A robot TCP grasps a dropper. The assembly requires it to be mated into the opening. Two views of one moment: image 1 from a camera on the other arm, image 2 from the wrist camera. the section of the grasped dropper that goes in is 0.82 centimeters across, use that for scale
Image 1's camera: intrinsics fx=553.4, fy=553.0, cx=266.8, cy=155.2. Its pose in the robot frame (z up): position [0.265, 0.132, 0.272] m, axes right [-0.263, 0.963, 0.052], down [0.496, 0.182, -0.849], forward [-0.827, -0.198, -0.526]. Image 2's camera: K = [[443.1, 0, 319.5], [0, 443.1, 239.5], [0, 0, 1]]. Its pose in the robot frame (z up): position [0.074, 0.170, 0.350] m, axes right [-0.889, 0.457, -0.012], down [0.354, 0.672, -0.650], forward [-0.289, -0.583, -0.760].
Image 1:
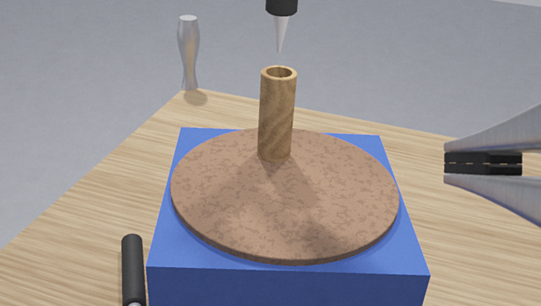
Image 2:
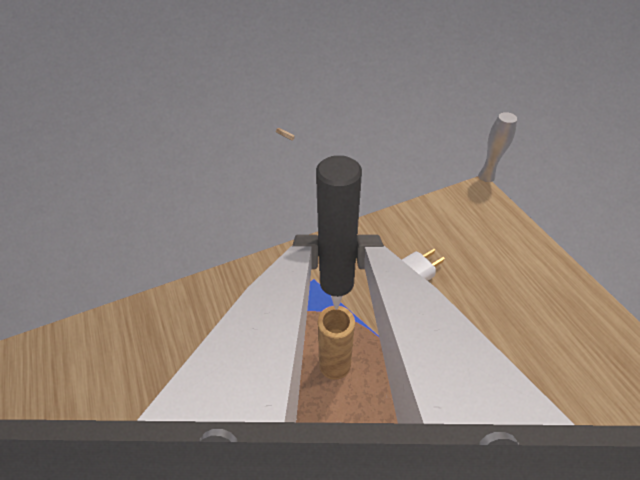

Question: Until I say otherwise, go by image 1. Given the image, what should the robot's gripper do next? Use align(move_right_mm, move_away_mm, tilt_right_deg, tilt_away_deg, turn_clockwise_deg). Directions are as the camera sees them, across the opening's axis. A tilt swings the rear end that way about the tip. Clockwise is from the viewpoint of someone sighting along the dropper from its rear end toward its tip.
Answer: align(0.9, -0.7, 0, 0, 0)
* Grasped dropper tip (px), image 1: [278, 52]
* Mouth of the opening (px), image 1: [279, 72]
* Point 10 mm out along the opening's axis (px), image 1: [280, 52]
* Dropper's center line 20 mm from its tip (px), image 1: [281, 11]
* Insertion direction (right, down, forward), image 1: [-0.05, 0.85, 0.53]
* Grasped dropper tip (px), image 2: [336, 307]
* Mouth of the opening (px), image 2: [336, 321]
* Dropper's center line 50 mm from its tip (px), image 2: [337, 236]
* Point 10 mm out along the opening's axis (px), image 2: [336, 309]
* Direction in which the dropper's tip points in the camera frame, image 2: [0.02, 0.65, 0.76]
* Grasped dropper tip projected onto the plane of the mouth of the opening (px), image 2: [336, 318]
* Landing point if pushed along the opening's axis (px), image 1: [277, 71]
